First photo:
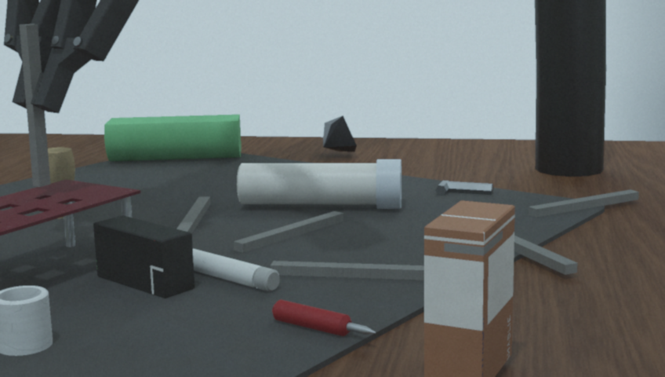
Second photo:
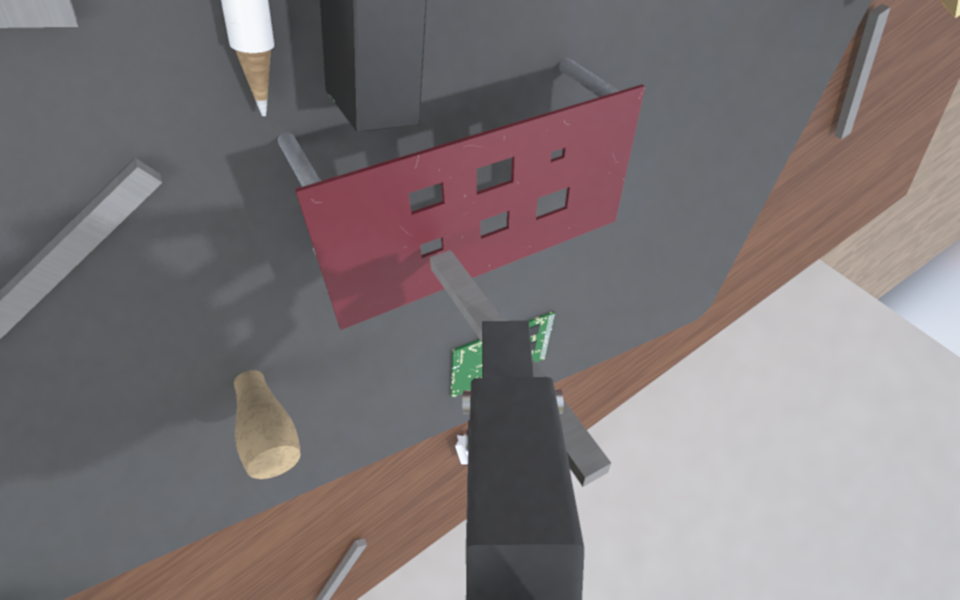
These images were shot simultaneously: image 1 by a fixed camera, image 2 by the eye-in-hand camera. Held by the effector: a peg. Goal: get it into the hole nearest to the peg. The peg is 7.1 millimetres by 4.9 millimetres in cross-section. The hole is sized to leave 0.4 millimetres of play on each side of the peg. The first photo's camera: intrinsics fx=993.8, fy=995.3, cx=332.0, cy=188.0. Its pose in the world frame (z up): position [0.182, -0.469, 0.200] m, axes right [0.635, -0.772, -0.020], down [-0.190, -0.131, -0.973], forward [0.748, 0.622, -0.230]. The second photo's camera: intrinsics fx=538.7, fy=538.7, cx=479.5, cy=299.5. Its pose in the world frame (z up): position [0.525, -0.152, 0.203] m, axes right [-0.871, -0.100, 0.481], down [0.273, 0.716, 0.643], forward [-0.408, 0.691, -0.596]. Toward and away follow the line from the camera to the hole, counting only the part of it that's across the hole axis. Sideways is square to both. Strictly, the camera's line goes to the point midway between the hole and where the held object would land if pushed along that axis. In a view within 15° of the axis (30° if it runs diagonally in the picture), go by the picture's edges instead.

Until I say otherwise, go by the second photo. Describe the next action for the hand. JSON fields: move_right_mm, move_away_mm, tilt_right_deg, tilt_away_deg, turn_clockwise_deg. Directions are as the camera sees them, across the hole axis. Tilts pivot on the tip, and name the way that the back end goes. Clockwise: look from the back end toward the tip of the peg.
{"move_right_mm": 0.0, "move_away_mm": 0.0, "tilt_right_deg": 0, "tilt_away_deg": 0, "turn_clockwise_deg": 0}
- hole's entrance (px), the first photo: [42, 197]
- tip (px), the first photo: [41, 185]
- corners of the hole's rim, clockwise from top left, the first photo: [33, 198], [45, 194], [52, 196], [40, 199]
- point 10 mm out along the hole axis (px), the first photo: [41, 177]
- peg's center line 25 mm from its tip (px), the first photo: [37, 136]
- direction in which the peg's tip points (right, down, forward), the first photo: [0.01, 0.97, 0.23]
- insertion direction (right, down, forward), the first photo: [0.02, 0.97, 0.23]
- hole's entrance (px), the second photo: [432, 247]
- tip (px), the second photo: [440, 259]
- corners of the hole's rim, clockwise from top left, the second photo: [420, 245], [442, 237], [443, 250], [422, 258]
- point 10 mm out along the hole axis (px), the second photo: [446, 267]
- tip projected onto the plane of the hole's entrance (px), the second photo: [432, 247]
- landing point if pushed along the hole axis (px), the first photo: [42, 197]
